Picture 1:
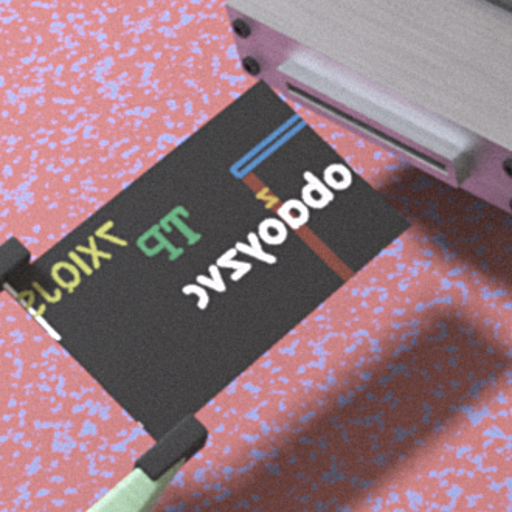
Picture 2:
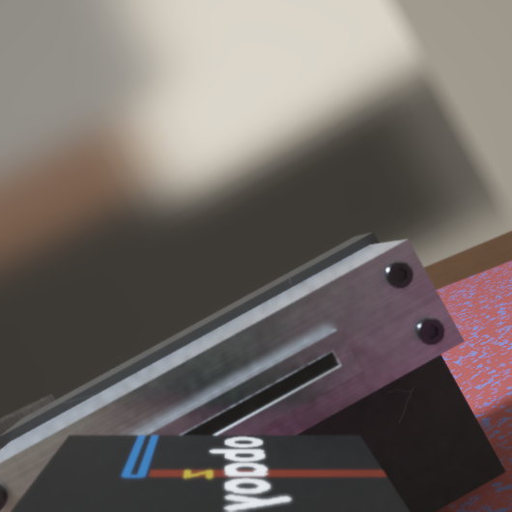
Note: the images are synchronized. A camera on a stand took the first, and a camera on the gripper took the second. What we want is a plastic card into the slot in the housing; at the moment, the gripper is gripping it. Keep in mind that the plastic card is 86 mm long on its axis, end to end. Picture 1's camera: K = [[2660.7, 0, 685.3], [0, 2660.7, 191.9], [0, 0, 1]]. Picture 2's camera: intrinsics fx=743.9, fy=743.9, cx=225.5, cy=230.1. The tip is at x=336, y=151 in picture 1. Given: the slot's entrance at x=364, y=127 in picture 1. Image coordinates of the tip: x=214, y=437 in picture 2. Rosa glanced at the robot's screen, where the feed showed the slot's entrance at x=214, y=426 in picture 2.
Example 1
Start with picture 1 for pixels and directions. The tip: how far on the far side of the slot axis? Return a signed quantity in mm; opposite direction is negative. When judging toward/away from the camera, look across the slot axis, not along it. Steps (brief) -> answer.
Tip at x=336, y=151, slot at x=364, y=127
Gap along the axis ≈ 10.8 mm
Pushed straight in, it lands at x=365, y=127
Its miss has a component of 0.4 px toward the camera
Scale that way ≈ 1.79 px/mm
Offset = 0.4 / 1.79 = 0.2 mm
Answer: -0.2

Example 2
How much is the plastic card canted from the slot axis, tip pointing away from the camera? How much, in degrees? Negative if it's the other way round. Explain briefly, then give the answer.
If it were straight, the plastic card would be seen about 64° from end-on
It's seen about 67° from end-on
Its back end leans 67 - 64 = 3° away from the camera, so its tip points toward the camera
Answer: -3

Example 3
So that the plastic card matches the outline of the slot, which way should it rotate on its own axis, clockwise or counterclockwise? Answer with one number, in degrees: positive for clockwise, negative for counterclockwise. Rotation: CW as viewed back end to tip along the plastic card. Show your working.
Across its tip, its midline runs from x=265, y=82 to x=407, y=221
Matched to the slot, that would run from x=267, y=111 to x=407, y=193
So it's rolled about 29° clockwise
Answer: -29
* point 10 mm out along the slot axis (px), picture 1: x=337, y=150
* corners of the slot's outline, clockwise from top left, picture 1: x=286, y=82, x=444, y=165, x=446, y=174, x=288, y=90
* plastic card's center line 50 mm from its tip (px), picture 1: x=191, y=272
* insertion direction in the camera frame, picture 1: [0.62, -0.59, 0.52]
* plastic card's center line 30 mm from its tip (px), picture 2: x=211, y=494
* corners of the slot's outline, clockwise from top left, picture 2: x=86, y=487, x=332, y=352, x=339, y=365, x=93, y=501
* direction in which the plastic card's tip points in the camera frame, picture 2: [0.00, 0.00, 1.00]
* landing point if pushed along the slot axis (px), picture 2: x=214, y=425
